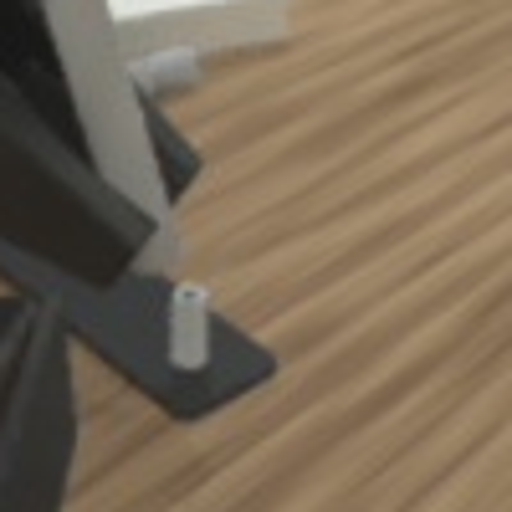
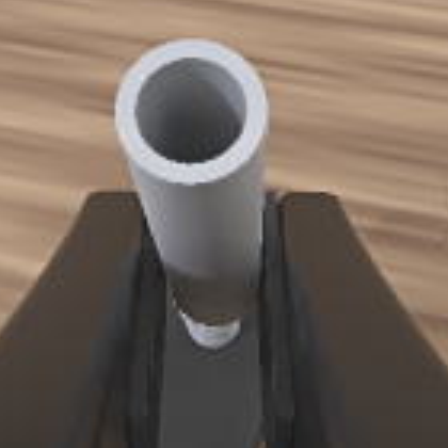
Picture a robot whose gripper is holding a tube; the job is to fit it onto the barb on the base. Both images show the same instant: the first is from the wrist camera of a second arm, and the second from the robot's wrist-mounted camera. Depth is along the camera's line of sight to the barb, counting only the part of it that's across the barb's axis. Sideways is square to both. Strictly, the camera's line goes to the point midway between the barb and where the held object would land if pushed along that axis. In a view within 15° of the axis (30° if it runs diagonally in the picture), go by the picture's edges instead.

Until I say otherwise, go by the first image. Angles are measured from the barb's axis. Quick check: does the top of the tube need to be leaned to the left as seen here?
No.

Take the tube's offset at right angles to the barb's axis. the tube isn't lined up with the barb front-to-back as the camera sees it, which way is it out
forward, toward the camera

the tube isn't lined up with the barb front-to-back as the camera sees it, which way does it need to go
back, away from the camera

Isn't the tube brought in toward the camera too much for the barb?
Yes

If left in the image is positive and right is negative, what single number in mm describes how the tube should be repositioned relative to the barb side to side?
-5.3 mm

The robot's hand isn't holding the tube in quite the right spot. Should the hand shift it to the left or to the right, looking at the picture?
It should shift it to the right.

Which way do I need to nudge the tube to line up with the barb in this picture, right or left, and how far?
Right, 5.3 mm
